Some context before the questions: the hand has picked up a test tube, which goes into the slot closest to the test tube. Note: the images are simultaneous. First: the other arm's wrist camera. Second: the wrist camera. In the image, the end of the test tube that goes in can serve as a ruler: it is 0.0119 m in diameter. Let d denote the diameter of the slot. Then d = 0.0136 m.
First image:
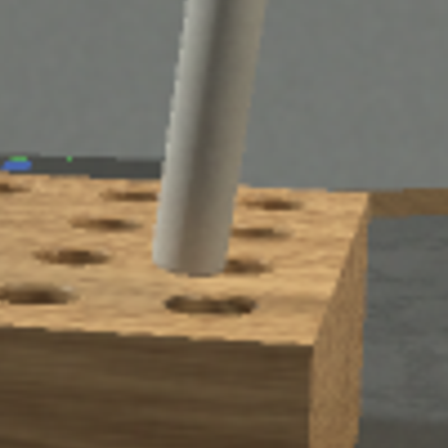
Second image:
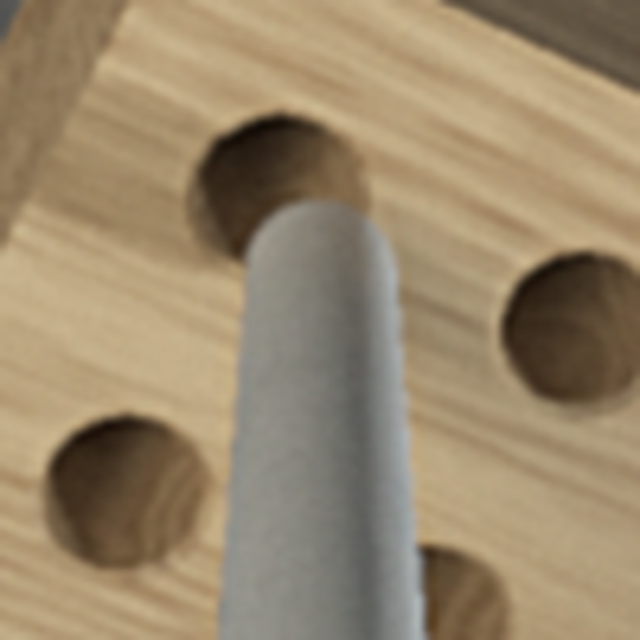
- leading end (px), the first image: (187, 266)
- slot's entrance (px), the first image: (211, 304)
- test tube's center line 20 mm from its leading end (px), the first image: (205, 145)
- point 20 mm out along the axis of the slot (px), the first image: (214, 180)
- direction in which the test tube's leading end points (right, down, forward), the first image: [-0.16, 0.93, 0.33]
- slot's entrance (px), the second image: (278, 197)
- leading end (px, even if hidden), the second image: (320, 270)
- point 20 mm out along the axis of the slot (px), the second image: (298, 317)
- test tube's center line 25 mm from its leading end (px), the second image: (320, 403)
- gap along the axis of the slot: 6 mm
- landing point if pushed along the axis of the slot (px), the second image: (314, 239)
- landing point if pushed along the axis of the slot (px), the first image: (186, 300)

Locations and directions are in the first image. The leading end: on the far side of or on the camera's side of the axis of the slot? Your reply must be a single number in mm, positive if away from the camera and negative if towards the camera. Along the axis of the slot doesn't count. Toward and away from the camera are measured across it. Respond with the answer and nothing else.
3

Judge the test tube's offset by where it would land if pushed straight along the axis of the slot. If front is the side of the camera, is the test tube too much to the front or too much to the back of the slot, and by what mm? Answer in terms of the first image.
Too much to the back, 3 mm.

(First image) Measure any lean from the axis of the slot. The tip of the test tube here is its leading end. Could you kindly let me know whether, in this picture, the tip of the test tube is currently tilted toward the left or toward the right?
The tip is tilted toward the left.

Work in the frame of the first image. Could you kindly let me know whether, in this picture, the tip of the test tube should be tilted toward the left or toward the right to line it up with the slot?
The tip should be tilted toward the right.

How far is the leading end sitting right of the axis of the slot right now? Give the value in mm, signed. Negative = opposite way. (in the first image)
-4

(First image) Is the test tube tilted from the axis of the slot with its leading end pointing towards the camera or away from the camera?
away

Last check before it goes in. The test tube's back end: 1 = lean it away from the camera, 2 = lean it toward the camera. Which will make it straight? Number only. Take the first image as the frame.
1

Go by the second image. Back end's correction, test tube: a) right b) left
a

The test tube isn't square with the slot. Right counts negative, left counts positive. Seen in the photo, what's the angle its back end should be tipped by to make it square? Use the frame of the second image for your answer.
-4°
